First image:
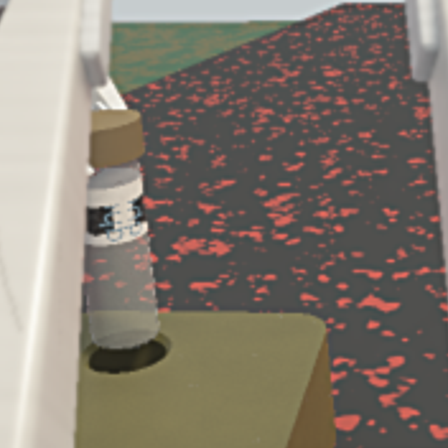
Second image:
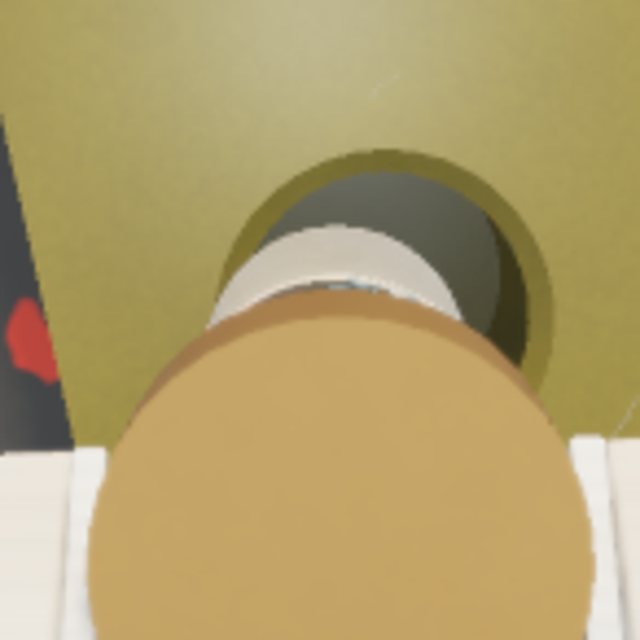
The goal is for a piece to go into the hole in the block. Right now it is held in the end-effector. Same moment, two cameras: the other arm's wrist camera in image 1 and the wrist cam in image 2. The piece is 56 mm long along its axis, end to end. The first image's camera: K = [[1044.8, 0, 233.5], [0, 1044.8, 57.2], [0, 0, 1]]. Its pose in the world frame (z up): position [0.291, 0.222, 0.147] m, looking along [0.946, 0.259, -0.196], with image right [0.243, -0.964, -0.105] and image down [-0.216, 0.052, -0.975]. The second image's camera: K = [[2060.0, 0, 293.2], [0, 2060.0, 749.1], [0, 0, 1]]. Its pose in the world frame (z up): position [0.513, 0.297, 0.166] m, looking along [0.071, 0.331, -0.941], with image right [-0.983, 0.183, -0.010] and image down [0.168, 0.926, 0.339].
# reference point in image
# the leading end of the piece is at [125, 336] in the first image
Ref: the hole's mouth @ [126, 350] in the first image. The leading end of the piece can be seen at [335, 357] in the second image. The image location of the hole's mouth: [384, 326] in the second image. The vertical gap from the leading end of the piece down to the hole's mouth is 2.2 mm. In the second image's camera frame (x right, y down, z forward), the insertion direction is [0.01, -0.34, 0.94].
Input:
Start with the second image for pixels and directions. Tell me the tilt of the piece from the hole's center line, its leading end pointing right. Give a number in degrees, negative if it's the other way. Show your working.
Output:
Leading end at [335, 357]
50 mm back along its center line: [339, 541]
If it were straight, that would be at [346, 546]
The difference has a component of 7.0 px left
At about 23.67 px/mm, that's 7.0 / 23.67 = 0.3 mm
Its rear end leans asin(0.3 / 50) = 0° that way
Final answer: 0
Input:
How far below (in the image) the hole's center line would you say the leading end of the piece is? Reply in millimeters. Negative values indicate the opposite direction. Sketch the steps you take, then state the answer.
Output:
Leading end at [335, 357], hole at [384, 326]
Gap along the axis ≈ 2.2 mm
Pushed straight in, it lands at [335, 352]
Its miss has a component of 26.4 px toward the bottom of the picture
Scale that way ≈ 15.29 px/mm
Offset = 26.4 / 15.29 = 1.7 mm
Final answer: 1.7
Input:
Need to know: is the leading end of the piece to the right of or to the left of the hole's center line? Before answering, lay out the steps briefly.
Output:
Leading end at [335, 357], hole at [384, 326]
Gap along the axis ≈ 2.2 mm
Pushed straight in, it lands at [335, 352]
Its miss has a component of 48.4 px left
Scale that way ≈ 15.17 px/mm
Offset = 48.4 / 15.17 = 3.2 mm
Final answer: left
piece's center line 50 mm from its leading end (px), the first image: [101, 142]
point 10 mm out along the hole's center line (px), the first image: [121, 313]
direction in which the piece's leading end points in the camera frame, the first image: [0.10, 0.98, 0.19]
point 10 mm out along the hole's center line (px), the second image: [389, 349]
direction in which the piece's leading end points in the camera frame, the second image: [0.02, -0.33, 0.94]
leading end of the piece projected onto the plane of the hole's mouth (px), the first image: [127, 344]
